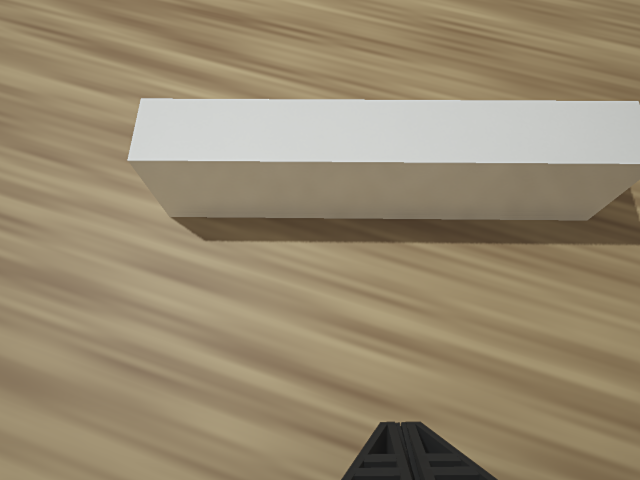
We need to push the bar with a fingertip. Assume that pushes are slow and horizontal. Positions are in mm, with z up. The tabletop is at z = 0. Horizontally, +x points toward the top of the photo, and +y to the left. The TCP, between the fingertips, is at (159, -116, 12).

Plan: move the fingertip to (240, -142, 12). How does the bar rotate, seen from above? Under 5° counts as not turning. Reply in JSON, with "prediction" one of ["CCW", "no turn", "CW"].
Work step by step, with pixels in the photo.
The push goes from (398, 451) to (466, 143).
In the photo, it goes mostly up.
The center of mass is at (382, 164). Projected to the push's height, it's at (380, 170).
The push's line passes right of the center of mass.
Pushing up, right of the center of mass, turns it counterclockwise.
Answer: {"prediction": "CCW"}
